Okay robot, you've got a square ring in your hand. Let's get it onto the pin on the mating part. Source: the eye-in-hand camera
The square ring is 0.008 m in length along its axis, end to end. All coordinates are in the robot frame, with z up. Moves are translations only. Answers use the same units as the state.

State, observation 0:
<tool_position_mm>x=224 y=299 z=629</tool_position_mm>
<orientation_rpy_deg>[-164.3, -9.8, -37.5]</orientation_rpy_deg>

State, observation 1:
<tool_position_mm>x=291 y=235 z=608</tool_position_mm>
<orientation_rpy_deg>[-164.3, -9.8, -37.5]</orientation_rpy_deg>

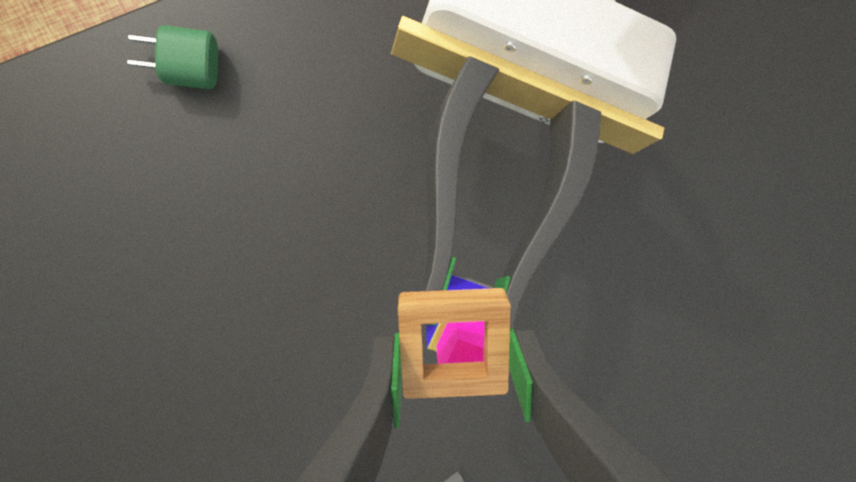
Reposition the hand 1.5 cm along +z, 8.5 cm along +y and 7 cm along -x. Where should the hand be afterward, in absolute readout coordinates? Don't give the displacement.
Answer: x=221 y=320 z=623
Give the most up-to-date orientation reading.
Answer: [-164.3, -9.8, -37.5]
